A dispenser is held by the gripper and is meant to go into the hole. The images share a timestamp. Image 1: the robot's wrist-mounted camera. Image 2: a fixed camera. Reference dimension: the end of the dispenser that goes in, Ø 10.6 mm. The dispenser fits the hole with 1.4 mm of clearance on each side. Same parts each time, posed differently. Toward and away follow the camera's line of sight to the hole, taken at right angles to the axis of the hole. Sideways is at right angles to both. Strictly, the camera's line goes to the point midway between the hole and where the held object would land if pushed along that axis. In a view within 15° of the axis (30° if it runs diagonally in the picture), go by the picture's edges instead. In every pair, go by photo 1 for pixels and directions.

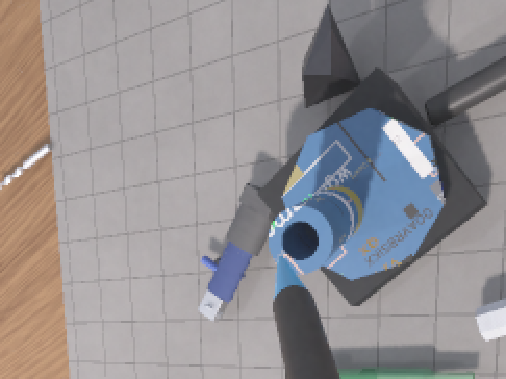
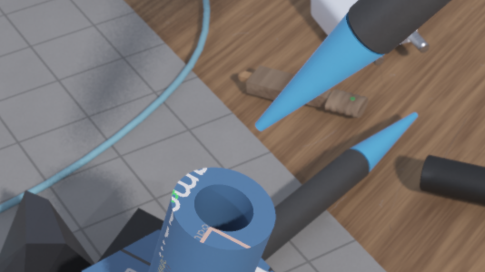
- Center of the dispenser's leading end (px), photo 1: (281, 258)

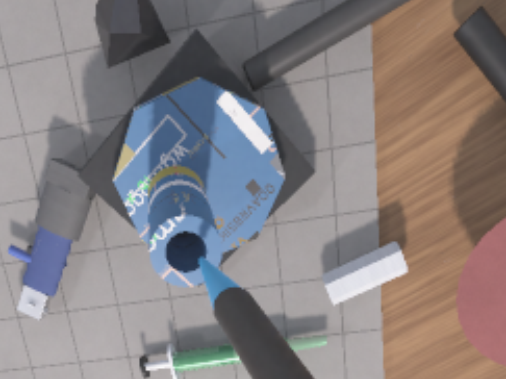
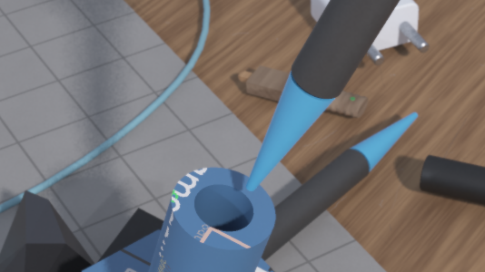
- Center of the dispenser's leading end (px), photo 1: (201, 260)

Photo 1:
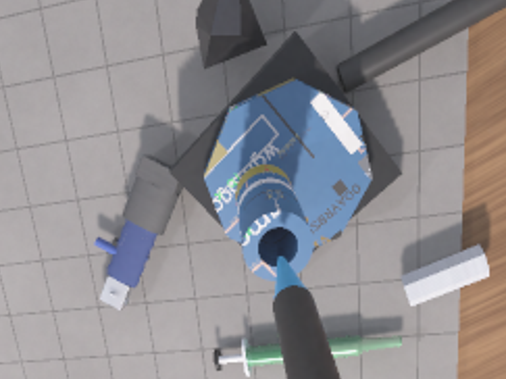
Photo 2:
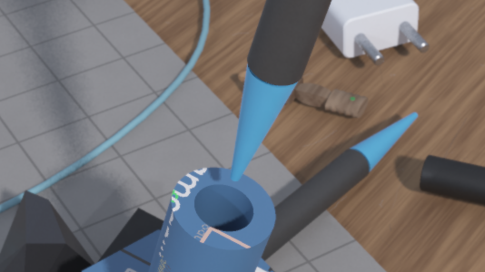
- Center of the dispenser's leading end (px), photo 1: (281, 258)

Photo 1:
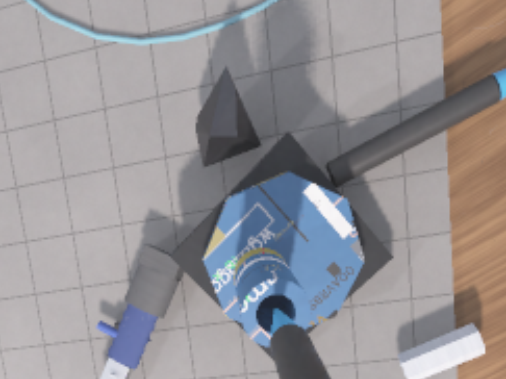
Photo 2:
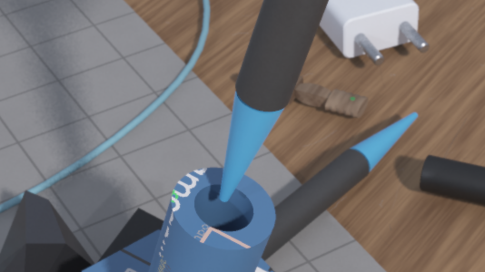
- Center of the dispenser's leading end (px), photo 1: (276, 311)

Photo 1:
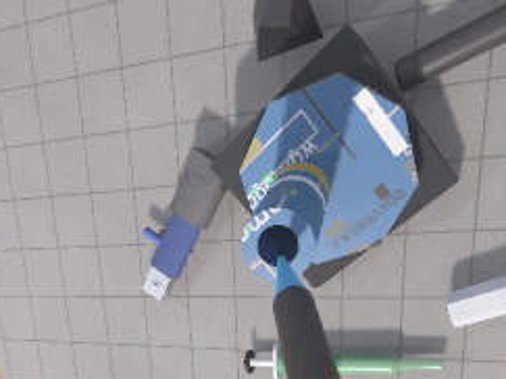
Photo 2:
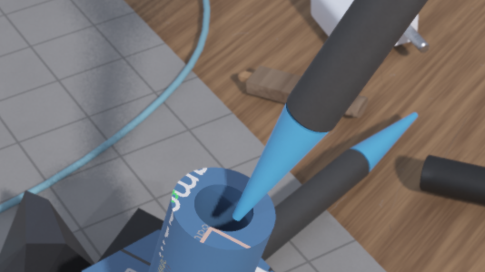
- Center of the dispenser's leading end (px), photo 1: (281, 258)
